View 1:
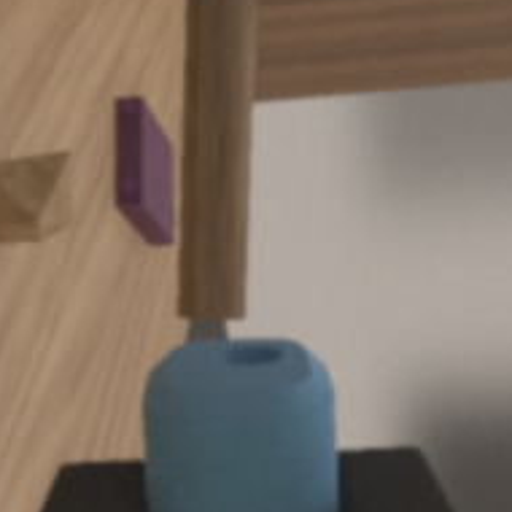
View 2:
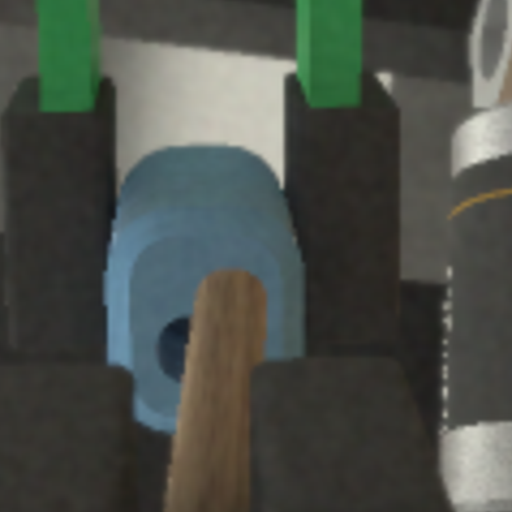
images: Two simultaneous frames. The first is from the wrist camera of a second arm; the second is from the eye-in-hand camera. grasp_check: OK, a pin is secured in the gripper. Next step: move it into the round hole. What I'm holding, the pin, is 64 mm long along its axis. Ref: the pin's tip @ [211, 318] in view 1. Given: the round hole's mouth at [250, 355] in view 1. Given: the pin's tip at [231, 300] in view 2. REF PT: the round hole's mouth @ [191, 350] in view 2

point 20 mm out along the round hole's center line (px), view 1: [242, 153]
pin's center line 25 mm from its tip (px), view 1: [219, 44]
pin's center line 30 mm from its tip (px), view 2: [212, 488]
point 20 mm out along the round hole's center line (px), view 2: [193, 426]
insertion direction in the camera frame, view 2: [-0.05, -0.18, 0.98]
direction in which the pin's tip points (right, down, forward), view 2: [0.02, -0.35, 0.94]
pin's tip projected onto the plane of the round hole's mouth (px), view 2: [229, 283]
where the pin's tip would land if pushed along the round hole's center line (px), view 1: [214, 375]
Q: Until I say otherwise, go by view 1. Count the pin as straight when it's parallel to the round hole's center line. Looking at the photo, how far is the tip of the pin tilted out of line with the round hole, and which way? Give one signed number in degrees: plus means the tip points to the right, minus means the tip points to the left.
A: -4°
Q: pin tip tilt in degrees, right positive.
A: -4
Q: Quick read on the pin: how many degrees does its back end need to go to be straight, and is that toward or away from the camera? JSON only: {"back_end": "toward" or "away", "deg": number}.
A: {"back_end": "toward", "deg": 10}
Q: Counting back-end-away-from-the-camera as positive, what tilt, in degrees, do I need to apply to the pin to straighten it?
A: -10 degrees
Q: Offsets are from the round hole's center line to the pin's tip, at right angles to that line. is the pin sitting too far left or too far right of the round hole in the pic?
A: too far left
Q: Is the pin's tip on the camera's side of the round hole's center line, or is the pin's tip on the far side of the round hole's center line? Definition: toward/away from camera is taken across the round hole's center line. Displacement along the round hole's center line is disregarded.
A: camera's side
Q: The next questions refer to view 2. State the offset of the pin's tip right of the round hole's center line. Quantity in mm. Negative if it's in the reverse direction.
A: +3.8
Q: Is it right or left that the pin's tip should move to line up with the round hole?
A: left
